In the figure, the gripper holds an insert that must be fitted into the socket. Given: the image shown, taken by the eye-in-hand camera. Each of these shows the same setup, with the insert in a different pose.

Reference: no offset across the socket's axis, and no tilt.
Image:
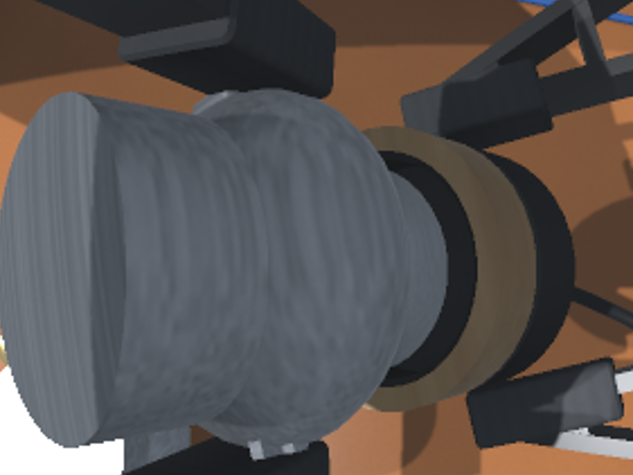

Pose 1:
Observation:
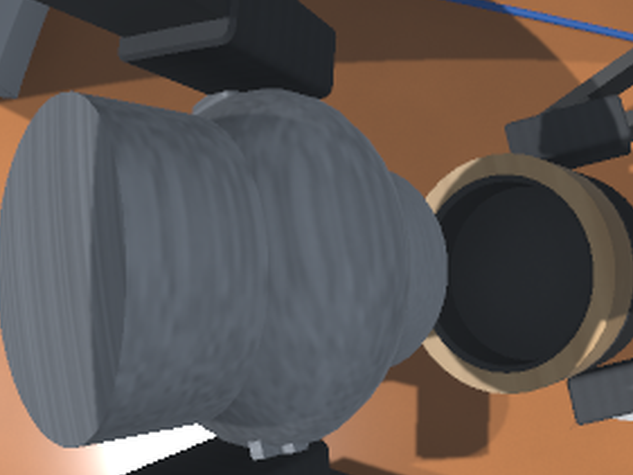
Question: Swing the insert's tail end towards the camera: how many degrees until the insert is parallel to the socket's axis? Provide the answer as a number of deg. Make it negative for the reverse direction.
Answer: 0.0
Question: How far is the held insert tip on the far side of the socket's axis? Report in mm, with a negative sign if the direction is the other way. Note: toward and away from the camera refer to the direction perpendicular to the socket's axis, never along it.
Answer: 6.1
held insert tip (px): [367, 269]
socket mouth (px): [499, 273]
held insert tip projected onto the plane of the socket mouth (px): [465, 268]
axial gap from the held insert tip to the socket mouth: 24.3 mm

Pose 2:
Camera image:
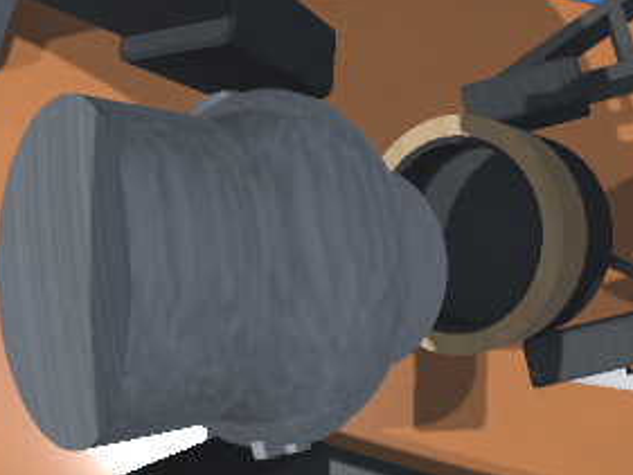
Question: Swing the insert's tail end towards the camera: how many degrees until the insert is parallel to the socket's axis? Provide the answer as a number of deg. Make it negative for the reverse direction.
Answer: -0.1
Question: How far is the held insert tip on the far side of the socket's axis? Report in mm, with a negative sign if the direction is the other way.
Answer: 0.1
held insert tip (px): [366, 267]
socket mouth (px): [450, 234]
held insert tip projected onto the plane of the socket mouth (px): [450, 262]
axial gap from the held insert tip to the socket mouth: 20.4 mm

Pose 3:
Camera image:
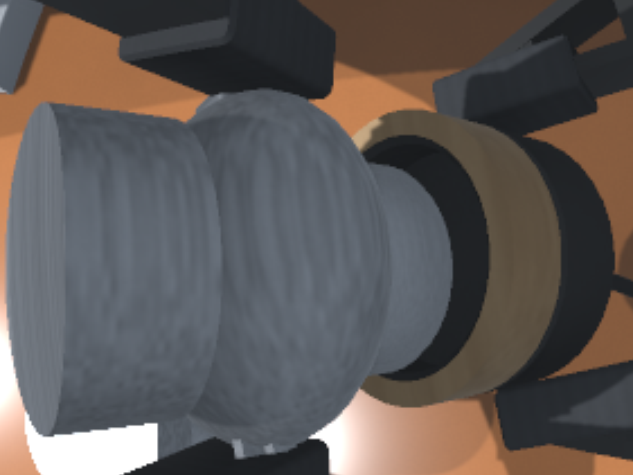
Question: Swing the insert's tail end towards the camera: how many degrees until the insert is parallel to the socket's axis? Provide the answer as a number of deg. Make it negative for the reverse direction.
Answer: 0.0
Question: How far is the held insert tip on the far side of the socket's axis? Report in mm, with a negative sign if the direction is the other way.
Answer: 1.5
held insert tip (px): [380, 269]
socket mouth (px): [393, 257]
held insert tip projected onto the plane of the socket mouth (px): [385, 269]
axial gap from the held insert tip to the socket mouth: 0.9 mm

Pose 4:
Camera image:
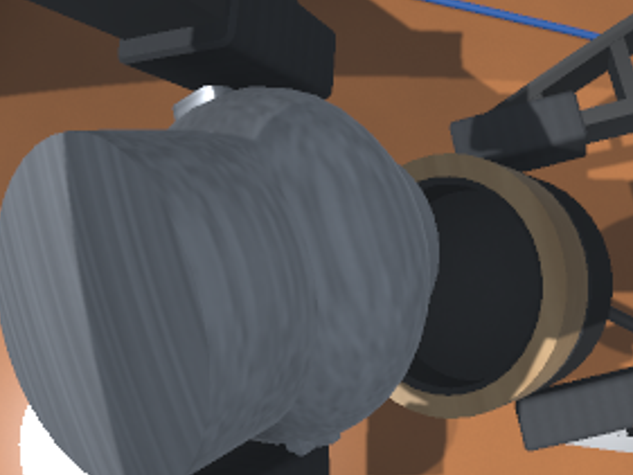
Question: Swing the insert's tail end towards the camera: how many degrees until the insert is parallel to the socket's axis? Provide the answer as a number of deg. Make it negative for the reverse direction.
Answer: -6.5
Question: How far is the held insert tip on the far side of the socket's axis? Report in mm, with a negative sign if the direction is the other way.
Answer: 6.6
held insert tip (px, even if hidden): [352, 244]
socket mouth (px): [439, 286]
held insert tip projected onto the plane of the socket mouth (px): [401, 248]
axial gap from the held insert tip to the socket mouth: 11.4 mm

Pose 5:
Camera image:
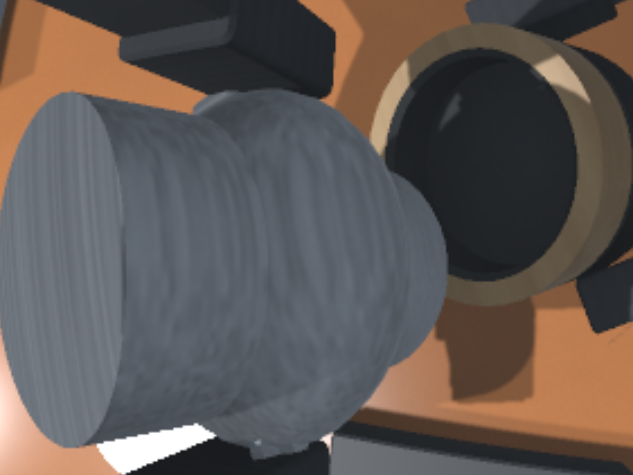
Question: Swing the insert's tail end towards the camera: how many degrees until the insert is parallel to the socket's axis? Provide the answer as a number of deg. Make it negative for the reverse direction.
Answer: -5.6
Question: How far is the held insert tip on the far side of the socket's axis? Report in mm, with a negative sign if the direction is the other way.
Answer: 10.6
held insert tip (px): [367, 269]
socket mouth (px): [471, 165]
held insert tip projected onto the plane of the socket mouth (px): [422, 257]
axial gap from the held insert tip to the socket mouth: 11.0 mm

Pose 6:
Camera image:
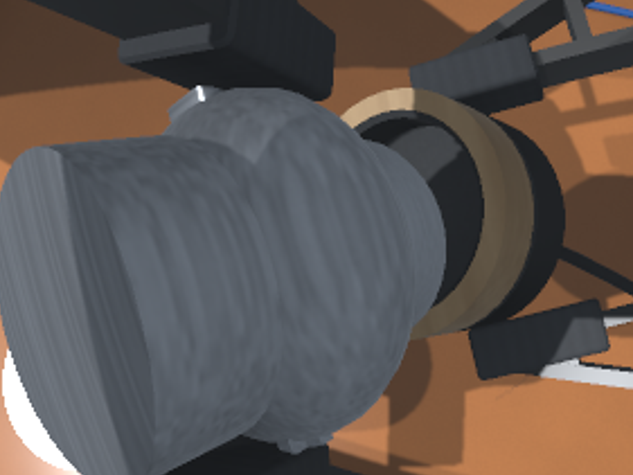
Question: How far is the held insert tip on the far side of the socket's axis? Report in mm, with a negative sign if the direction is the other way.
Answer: -4.5
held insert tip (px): [364, 239]
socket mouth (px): [390, 213]
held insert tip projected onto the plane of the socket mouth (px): [413, 242]
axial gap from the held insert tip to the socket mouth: 11.5 mm

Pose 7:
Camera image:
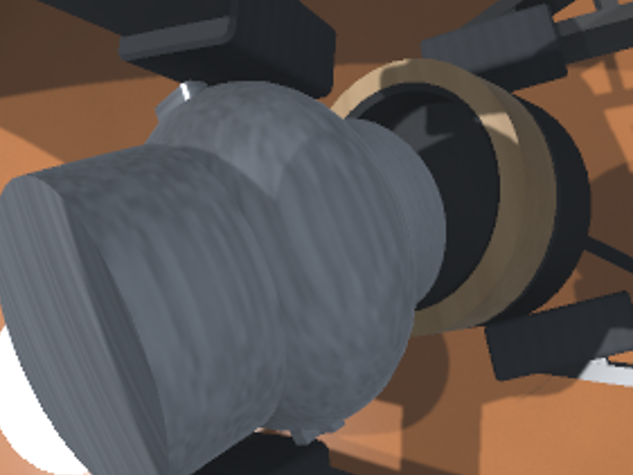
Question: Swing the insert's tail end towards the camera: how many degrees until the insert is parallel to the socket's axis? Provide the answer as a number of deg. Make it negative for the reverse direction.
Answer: -3.3
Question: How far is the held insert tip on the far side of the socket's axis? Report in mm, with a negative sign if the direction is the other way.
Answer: 1.2
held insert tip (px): [363, 217]
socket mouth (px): [397, 195]
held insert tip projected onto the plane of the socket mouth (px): [387, 220]
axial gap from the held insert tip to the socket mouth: 4.9 mm
